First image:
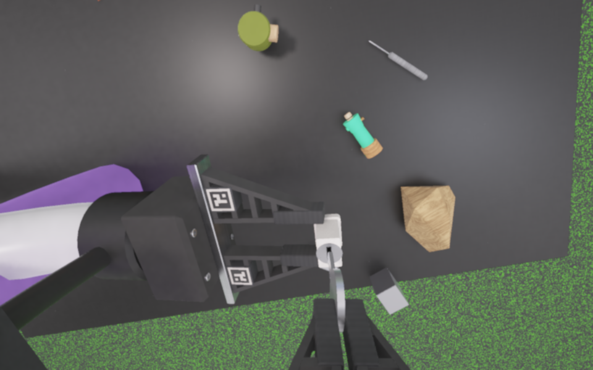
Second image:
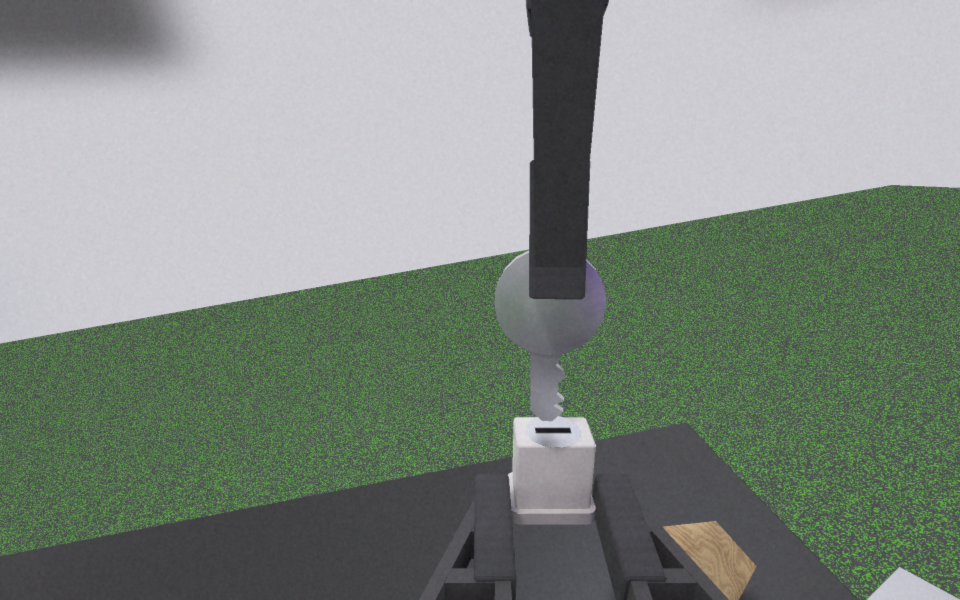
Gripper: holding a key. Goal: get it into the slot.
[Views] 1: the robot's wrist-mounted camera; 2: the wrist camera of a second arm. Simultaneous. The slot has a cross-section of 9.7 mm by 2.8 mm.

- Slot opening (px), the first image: (329, 253)
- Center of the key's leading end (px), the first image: (329, 255)
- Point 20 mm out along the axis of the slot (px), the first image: (330, 278)
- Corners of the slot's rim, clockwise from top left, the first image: (326, 246), (331, 246), (332, 260), (327, 260)
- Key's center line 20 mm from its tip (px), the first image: (333, 280)
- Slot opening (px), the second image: (553, 430)
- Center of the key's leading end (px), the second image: (547, 419)
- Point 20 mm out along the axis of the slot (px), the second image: (556, 364)
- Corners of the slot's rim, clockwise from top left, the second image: (534, 427), (570, 427), (571, 433), (535, 433)
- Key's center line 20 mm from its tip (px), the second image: (548, 349)
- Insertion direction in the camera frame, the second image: [0.00, 0.94, 0.33]
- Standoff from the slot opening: 3.6 mm
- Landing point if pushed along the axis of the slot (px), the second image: (546, 430)
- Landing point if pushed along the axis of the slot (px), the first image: (329, 251)
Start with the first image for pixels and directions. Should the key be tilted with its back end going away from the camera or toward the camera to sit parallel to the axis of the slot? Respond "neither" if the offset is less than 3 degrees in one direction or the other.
neither
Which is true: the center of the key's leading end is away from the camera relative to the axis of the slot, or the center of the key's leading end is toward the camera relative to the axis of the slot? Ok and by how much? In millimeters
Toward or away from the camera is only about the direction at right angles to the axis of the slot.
Toward, 1.8 mm
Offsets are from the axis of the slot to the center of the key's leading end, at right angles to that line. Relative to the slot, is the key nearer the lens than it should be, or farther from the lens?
Nearer
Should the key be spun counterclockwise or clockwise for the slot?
Counterclockwise
